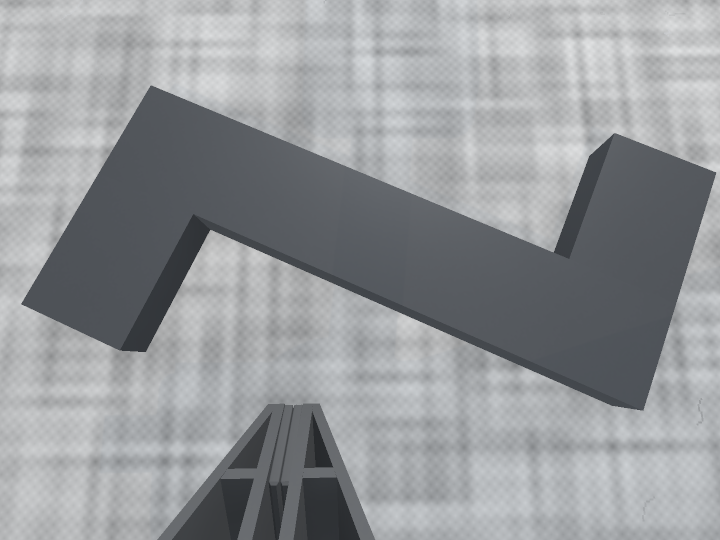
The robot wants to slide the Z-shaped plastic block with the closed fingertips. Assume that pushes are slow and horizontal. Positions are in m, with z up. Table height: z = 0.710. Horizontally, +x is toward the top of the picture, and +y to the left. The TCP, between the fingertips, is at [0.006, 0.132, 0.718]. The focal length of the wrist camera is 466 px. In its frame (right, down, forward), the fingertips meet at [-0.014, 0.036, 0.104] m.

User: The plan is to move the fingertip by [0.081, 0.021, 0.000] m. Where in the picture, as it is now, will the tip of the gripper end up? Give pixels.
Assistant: [224, 106]

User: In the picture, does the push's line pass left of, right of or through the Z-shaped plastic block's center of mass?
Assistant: Left of it

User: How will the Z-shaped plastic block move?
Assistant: It slides, and turns clockwise by about 25° (seen from above).
